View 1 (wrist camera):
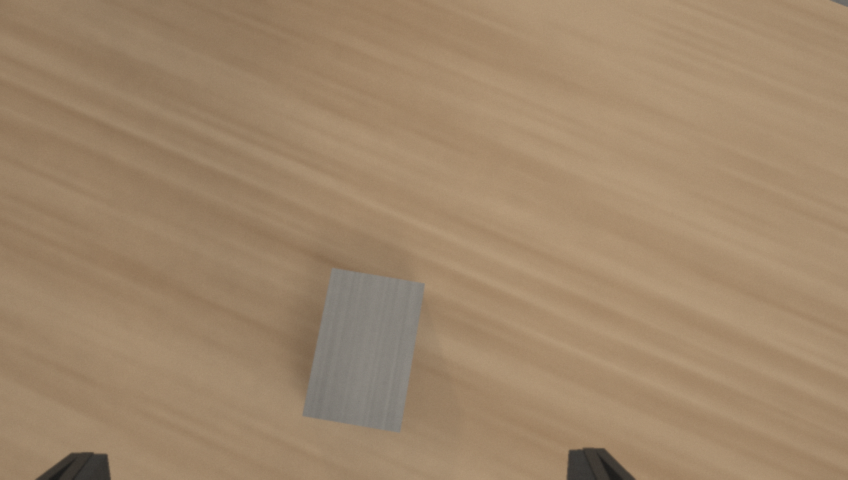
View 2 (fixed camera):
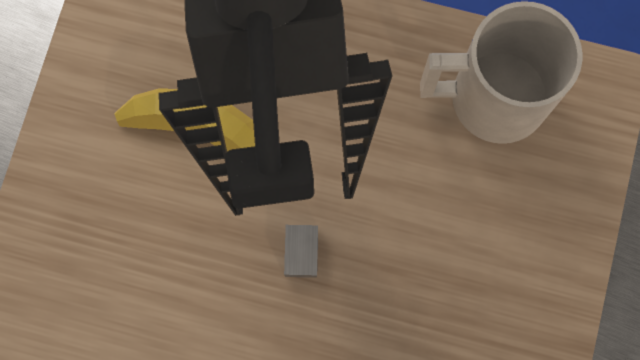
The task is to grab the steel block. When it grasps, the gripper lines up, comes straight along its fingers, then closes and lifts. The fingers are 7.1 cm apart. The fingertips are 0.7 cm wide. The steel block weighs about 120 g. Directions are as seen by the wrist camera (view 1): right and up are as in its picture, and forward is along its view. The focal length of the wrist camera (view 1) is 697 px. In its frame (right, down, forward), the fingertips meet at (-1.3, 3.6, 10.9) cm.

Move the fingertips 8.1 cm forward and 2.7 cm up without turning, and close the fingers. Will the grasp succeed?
Yes.

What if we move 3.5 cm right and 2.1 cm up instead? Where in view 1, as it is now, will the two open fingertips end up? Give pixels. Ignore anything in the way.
(335, 338) and (786, 337)

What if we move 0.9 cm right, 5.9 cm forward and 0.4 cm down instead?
(259, 407) and (553, 405)

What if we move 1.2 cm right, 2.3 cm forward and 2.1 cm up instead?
(228, 319) and (603, 318)

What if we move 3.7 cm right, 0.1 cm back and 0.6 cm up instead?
(347, 434) and (801, 430)

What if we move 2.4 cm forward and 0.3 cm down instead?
(167, 445) and (541, 441)
